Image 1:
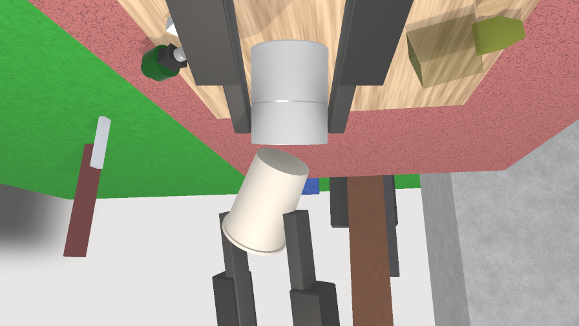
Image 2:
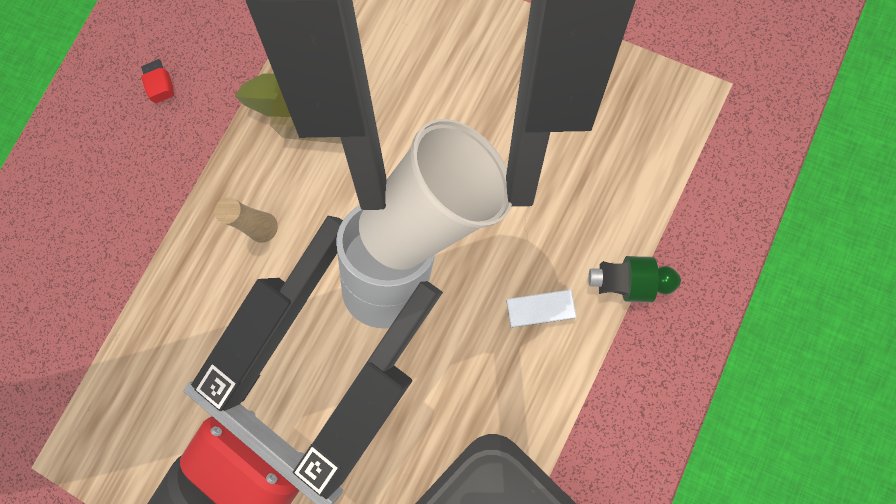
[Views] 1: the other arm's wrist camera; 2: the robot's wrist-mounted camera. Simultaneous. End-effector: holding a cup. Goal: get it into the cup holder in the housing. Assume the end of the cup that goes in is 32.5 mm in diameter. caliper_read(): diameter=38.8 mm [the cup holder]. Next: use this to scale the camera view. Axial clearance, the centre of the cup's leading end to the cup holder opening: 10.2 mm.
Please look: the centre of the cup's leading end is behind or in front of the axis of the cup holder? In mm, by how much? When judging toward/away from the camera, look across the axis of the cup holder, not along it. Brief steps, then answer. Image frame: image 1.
Image 1: tip at (283, 161), cup holder at (289, 143)
Image 2: tip at (394, 233), cup holder at (387, 240)
Let g be the gap along the axis, d the offset away from image 1's camera, and s the offset to the right in image 1
s ≈ -3.6 mm
In image 1 it looks 10.2 mm out along the axis: 1.0 g - 0.04 d = 10.2
In image 2 it looks 2.9 mm out along the axis: 0.49 g + 0.71 d + 0.51 s = 2.9
Solving: g = 10.2 mm, d = -0.4 mm
=> 0.4 mm in front

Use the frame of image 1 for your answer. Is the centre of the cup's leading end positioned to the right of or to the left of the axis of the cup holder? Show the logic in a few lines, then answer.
Tip at (283, 161), cup holder at (289, 143)
Gap along the axis ≈ 10.2 mm
Pushed straight in, it lands at (283, 143)
Its miss has a component of 6.1 px to the left
Scale that way ≈ 1.72 px/mm
Offset = 6.1 / 1.72 = 3.5 mm
=> left

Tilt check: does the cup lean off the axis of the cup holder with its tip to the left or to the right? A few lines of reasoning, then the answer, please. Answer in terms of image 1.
Tip at (283, 161)
50 mm back along its center line: (255, 229)
If it were straight, that would be at (283, 244)
The difference has a component of 28.7 px to the left
At about 1.63 px/mm, that's 28.7 / 1.63 = 17.6 mm
Its back end leans asin(17.6 / 50) = 21° that way, so its tip points to the right
=> right

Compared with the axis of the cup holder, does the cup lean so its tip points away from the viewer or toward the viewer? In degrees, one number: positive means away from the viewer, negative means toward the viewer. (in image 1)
-17

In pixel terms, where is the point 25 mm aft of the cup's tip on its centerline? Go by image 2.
(425, 206)

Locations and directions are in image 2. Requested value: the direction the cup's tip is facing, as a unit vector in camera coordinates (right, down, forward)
[-0.56, 0.40, 0.73]

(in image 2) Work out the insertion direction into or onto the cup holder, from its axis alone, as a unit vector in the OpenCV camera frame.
[-0.13, 0.47, 0.88]

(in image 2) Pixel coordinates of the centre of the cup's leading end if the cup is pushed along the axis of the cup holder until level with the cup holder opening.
(393, 245)
